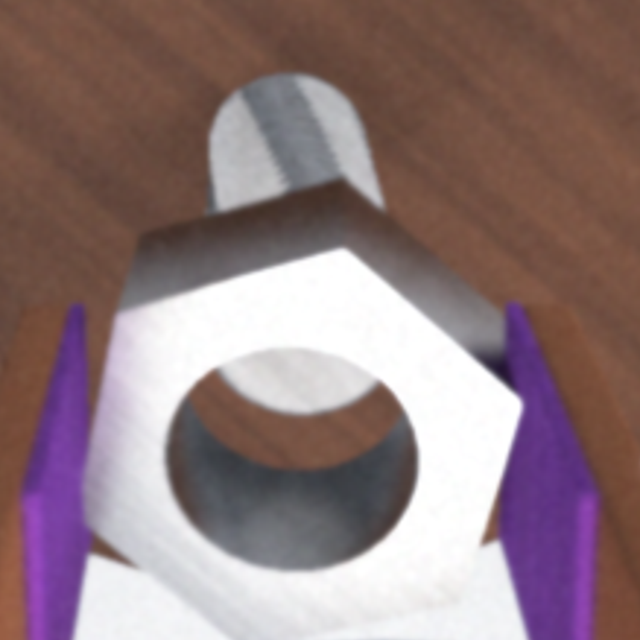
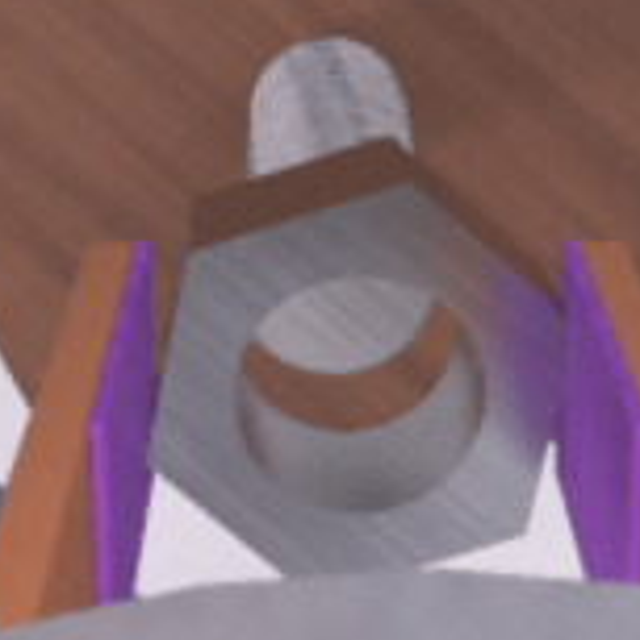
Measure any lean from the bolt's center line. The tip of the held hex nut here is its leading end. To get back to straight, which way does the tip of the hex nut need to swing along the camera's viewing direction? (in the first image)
Away from the camera
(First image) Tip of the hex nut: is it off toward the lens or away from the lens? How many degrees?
Toward the lens, 3°
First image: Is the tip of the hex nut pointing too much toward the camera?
Yes
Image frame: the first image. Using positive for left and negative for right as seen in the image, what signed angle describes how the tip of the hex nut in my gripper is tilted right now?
-3°
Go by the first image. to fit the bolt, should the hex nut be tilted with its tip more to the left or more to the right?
left
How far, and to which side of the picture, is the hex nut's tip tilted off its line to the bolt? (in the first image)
3° to the right
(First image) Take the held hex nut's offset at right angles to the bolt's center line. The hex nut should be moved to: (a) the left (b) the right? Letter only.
b
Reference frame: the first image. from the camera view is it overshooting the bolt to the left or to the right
to the left
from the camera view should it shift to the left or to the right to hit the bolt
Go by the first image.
to the right
